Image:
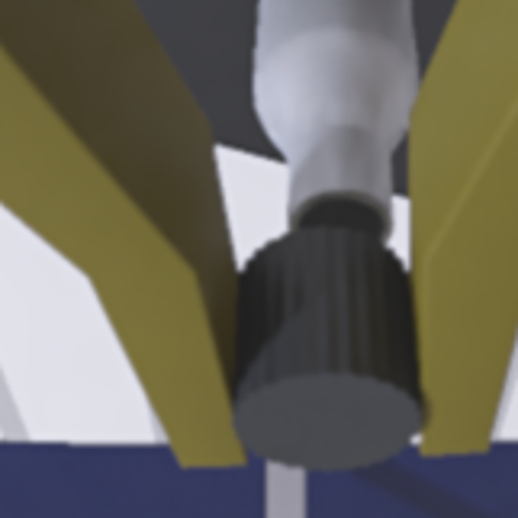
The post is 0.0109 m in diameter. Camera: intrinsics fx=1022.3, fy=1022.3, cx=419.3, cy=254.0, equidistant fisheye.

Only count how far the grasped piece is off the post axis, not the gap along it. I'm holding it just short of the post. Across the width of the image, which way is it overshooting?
To the left.
